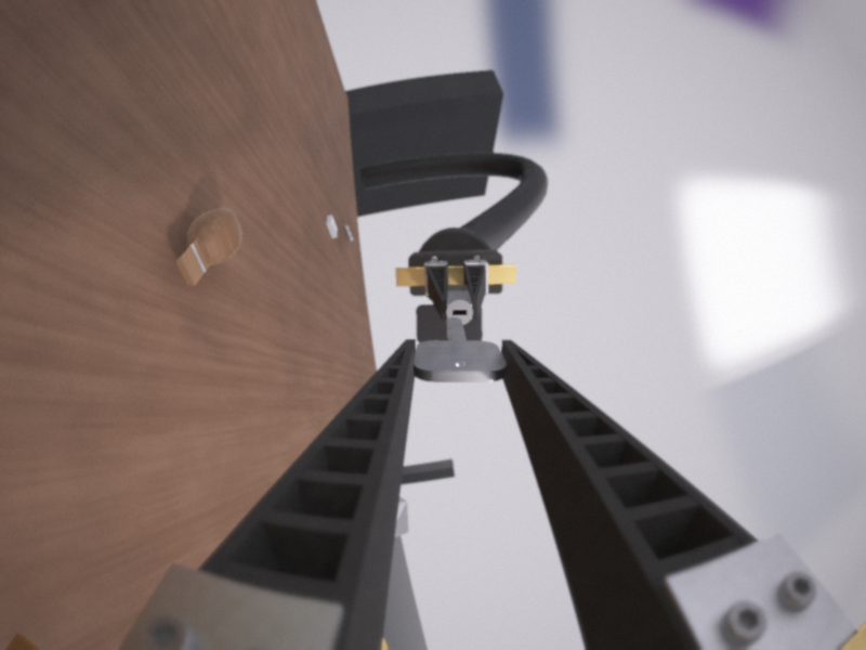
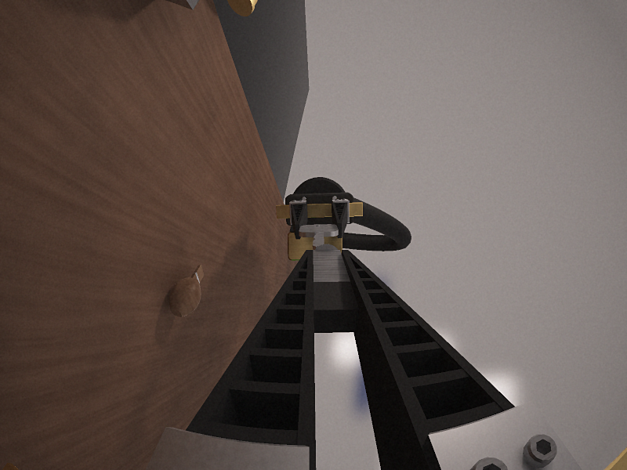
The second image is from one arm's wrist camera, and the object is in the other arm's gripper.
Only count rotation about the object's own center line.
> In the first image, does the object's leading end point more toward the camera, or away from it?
away

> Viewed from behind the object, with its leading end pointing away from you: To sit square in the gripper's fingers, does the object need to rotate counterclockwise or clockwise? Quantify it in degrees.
0 degrees
